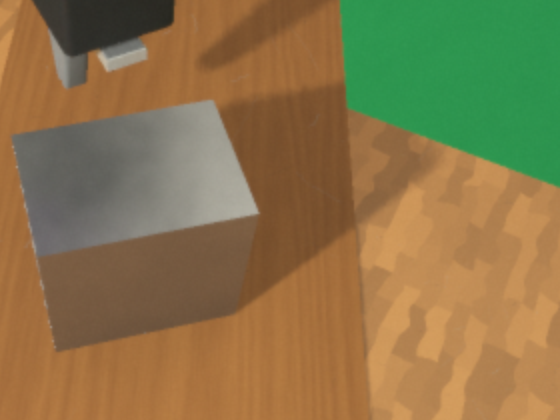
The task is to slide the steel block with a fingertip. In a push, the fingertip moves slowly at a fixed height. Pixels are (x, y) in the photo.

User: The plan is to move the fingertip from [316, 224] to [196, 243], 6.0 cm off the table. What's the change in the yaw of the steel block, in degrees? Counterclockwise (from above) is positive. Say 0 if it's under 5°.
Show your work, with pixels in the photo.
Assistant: In the photo, it goes mostly left.
The center of mass is at [131, 231]. Projected to the push's height, it's at [131, 204].
The push's line passes below the center of mass.
Pushing left, below the center of mass, turns it clockwise.
Answer: -14
